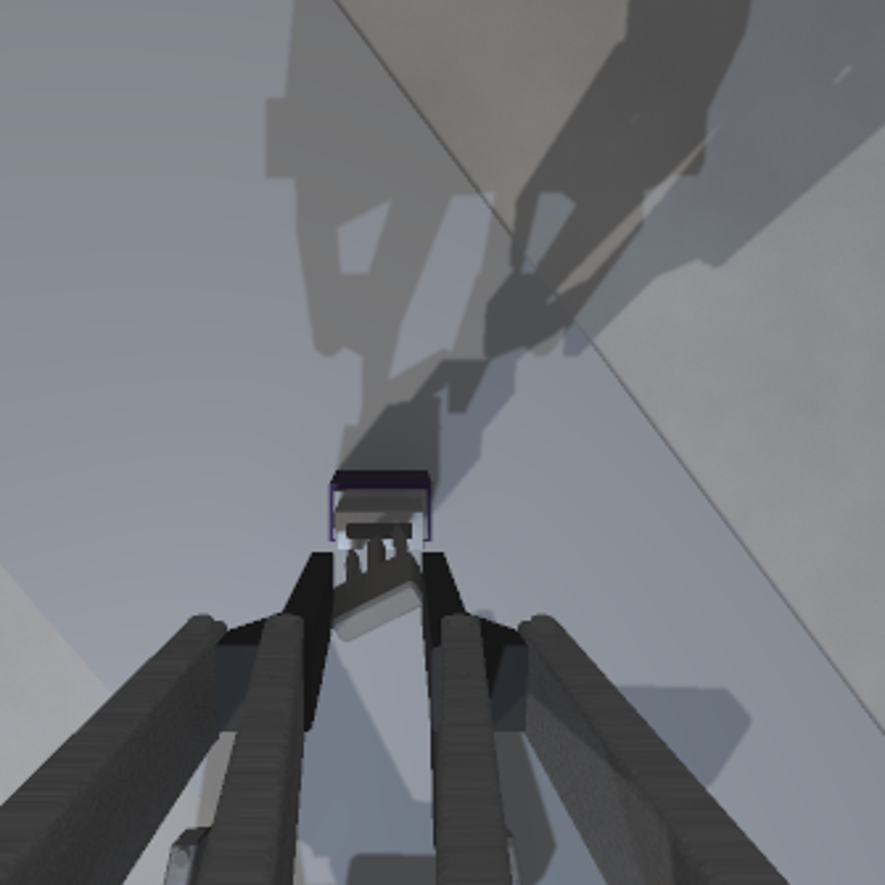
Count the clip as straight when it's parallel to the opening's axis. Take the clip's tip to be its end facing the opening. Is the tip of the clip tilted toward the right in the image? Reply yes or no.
no
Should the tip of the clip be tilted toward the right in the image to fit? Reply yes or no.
yes
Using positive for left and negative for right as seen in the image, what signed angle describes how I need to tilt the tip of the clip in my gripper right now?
-1.9°
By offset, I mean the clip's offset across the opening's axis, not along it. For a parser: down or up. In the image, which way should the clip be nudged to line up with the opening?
up
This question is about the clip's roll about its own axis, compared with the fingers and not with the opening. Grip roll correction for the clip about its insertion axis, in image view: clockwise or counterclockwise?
clockwise
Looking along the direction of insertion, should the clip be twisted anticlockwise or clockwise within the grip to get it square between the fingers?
clockwise
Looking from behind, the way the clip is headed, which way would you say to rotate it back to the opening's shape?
Clockwise.
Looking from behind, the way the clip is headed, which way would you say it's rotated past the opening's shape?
Counterclockwise.
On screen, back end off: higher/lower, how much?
Lower, 11.3°
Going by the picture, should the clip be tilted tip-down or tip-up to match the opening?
tip-down
